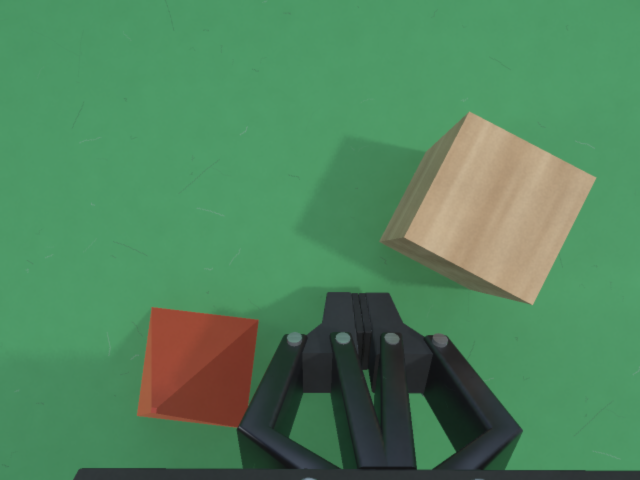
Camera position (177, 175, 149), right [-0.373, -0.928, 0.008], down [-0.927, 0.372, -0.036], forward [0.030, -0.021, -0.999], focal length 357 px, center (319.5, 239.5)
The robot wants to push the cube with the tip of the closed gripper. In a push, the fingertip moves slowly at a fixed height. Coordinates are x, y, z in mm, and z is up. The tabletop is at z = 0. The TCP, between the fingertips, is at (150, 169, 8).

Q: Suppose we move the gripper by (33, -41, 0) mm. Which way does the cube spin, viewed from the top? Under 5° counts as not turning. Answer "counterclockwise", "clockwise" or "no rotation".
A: clockwise
